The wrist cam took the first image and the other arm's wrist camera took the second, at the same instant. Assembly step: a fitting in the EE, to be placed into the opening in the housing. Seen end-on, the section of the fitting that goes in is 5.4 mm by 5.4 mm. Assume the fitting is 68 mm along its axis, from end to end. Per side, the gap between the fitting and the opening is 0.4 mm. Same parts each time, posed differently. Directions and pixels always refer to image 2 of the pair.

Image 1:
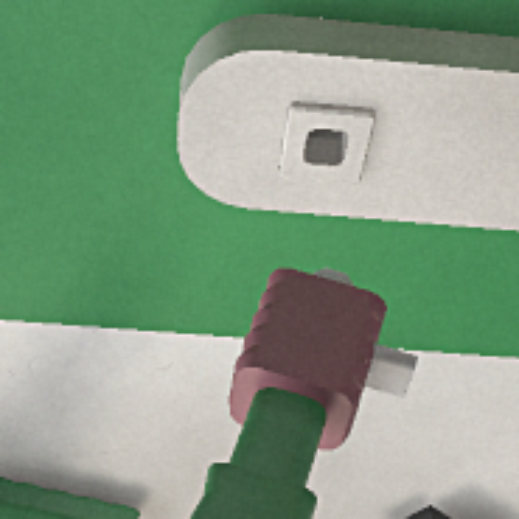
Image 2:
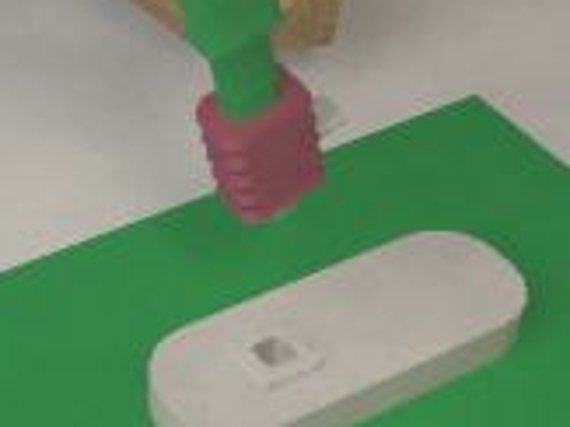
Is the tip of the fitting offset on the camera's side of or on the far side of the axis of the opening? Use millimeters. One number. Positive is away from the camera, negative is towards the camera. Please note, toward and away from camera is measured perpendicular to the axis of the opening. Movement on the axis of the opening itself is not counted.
1

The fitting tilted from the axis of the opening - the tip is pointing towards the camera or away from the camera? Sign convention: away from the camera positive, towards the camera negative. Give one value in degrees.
9.7

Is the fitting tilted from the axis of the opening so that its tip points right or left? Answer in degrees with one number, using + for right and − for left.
12.6

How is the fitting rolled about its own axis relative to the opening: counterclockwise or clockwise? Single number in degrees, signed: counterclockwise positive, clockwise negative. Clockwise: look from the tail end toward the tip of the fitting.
-1.1
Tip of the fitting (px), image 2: (277, 209)
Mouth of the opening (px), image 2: (274, 350)
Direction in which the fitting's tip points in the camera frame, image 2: [0.24, 0.54, 0.81]

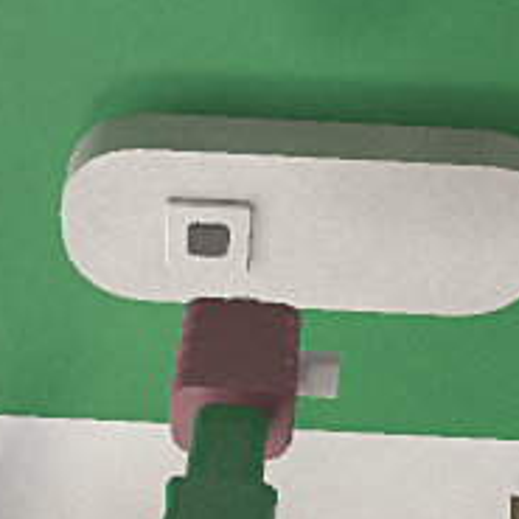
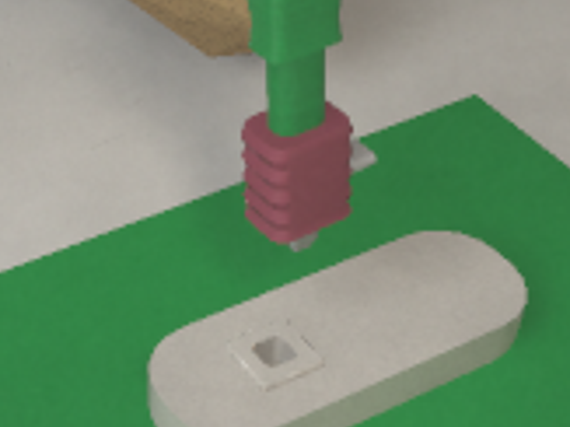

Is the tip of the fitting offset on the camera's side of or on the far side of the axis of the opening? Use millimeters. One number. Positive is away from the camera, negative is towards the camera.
7

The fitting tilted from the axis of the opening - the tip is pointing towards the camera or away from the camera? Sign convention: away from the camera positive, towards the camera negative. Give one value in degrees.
-2.3

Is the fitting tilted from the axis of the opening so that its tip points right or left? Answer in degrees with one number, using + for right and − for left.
5.5

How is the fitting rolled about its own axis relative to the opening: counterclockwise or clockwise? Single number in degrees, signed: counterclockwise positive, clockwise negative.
0.0
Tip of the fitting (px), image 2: (298, 243)
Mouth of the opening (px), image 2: (274, 350)
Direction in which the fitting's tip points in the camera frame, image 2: [0.10, 0.70, 0.71]

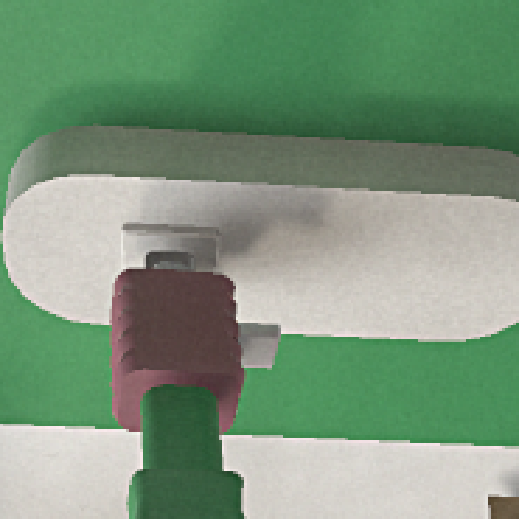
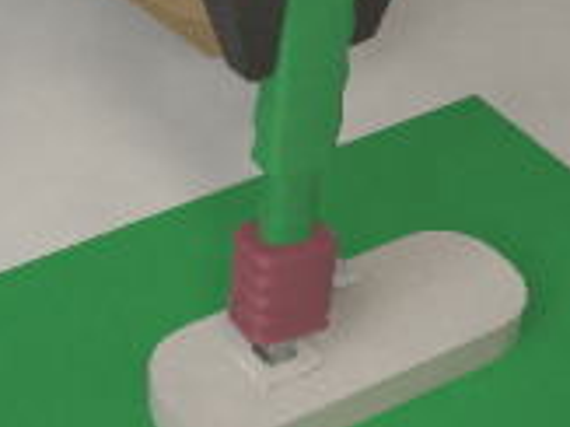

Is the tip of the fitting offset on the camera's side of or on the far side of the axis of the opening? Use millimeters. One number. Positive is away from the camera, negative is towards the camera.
0

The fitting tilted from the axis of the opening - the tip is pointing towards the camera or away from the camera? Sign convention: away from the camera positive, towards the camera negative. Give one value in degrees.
-7.9

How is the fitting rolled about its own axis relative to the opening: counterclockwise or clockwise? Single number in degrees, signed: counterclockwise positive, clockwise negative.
-6.0
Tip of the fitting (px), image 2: (275, 349)
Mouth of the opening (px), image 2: (274, 350)
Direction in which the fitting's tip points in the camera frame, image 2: [-0.01, 0.76, 0.65]

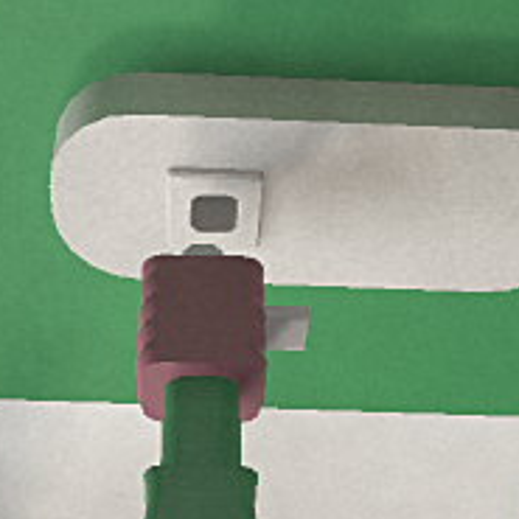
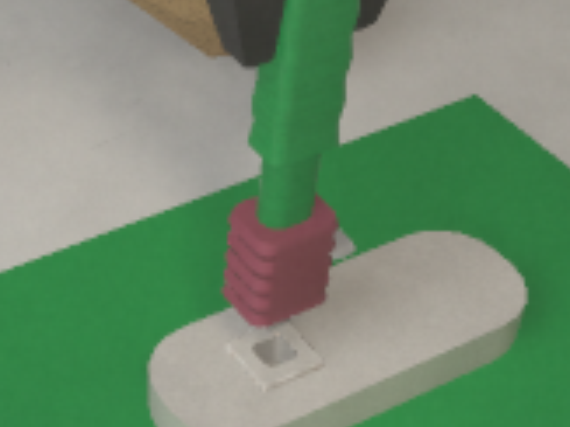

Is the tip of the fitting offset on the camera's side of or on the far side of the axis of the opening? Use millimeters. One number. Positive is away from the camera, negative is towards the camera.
-1

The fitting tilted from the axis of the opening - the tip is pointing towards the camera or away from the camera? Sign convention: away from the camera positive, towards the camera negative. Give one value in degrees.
0.2

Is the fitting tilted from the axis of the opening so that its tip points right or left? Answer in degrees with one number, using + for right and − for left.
-1.2

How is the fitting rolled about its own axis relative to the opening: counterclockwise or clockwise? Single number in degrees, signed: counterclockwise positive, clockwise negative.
0.7
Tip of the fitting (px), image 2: (270, 321)
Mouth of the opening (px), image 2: (274, 350)
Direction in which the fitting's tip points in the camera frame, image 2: [-0.01, 0.66, 0.75]

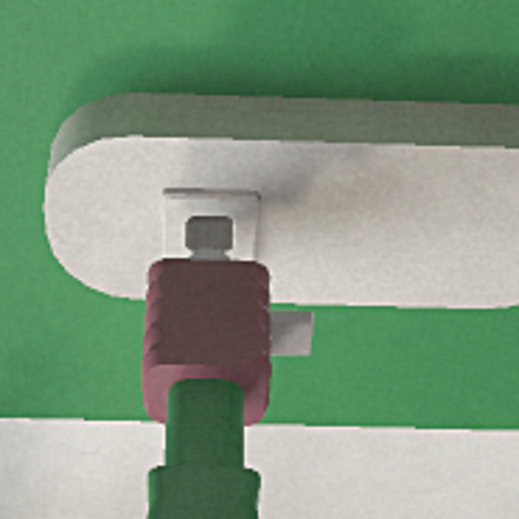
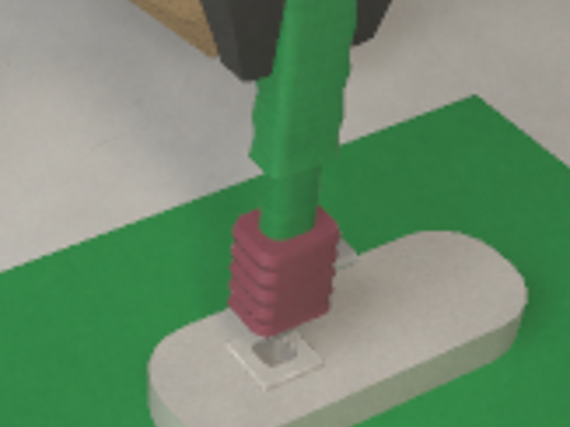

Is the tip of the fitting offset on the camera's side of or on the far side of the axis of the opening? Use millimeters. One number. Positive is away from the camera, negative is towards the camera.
0

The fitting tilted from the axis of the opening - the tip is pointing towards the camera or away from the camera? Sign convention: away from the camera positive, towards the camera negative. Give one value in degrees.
0.0

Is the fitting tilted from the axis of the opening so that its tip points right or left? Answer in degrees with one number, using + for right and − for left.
0.0

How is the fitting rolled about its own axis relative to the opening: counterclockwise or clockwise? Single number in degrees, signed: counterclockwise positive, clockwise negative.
0.0
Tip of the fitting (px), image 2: (276, 331)
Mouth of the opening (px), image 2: (274, 350)
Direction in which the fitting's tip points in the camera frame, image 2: [0.01, 0.66, 0.75]

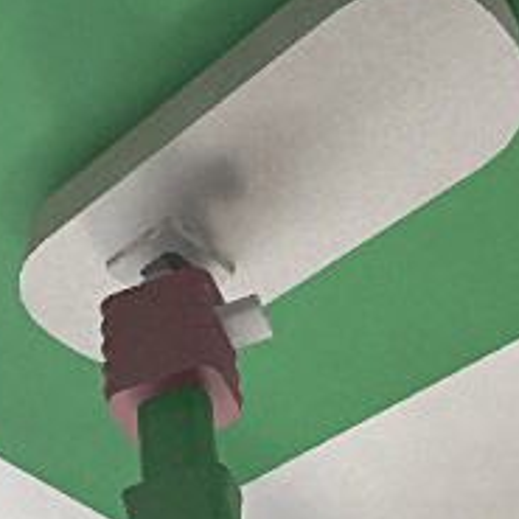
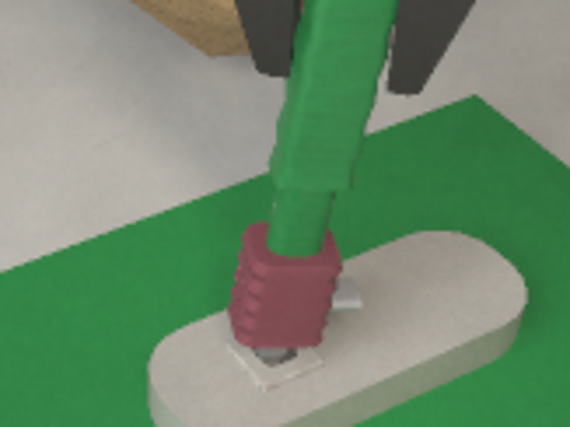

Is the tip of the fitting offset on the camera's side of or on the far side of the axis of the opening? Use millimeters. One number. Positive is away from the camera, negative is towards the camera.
-1

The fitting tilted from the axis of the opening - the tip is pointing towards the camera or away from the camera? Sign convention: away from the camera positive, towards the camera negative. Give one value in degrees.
-3.4

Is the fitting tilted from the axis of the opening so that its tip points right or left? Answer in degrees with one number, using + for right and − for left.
-6.0

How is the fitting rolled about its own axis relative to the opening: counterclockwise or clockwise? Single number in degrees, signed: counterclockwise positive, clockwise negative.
-22.6
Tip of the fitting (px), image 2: (268, 351)
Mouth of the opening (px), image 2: (274, 350)
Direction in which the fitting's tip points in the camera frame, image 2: [-0.10, 0.69, 0.71]
